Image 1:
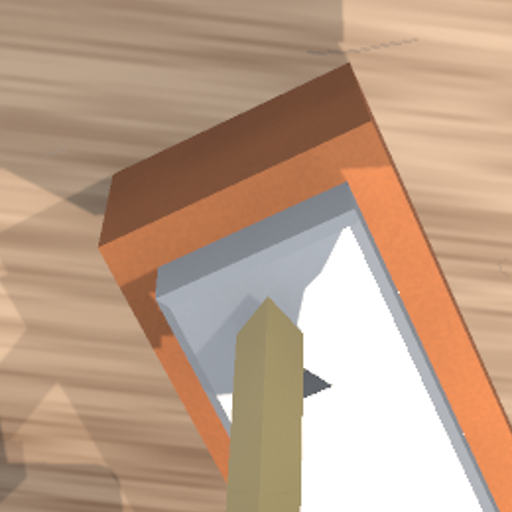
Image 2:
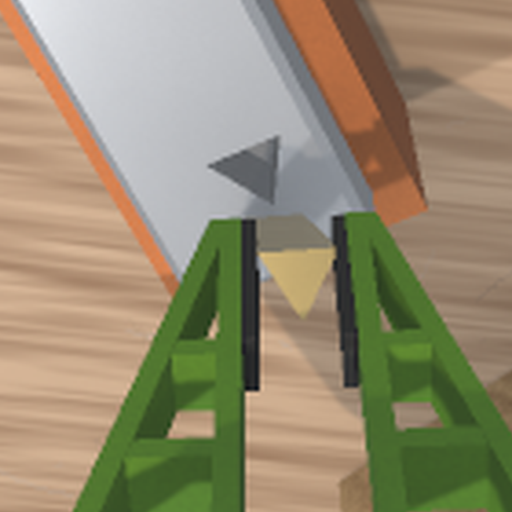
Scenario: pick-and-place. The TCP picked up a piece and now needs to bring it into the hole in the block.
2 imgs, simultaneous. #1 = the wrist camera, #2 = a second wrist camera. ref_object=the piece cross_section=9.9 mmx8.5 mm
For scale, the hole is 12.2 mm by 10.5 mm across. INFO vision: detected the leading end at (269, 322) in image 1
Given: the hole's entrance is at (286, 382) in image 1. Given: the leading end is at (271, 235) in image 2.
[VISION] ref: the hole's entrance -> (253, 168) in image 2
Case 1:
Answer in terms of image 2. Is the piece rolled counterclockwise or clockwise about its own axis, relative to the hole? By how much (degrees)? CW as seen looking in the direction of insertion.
22 deg clockwise

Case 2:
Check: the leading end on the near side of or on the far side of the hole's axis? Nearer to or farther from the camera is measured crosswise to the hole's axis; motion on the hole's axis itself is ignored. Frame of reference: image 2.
far side

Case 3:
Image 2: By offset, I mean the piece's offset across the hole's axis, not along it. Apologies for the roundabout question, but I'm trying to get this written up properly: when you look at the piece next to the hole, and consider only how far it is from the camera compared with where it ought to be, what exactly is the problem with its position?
It's too far from the camera
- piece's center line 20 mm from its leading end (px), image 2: (281, 249)
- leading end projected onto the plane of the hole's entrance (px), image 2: (271, 228)

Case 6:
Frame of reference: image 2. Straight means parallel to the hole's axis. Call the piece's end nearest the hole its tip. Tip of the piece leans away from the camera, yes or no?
Yes

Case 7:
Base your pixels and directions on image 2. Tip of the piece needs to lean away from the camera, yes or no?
No
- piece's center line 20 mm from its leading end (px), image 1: (264, 435)
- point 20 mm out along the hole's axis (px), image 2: (254, 242)
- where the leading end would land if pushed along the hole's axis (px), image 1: (269, 317)

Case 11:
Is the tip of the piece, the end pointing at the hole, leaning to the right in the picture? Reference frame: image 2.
No

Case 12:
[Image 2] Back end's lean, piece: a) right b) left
a
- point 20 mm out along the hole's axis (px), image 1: (293, 446)
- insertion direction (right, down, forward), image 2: [0.02, -0.42, 0.91]
